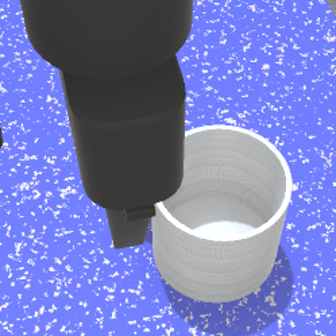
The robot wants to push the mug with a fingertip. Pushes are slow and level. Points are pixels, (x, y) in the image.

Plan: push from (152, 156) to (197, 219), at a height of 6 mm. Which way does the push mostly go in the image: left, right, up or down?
down

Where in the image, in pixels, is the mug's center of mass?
(209, 218)

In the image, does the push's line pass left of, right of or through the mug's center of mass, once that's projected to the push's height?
Through it

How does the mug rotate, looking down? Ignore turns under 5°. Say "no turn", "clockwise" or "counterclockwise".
no turn
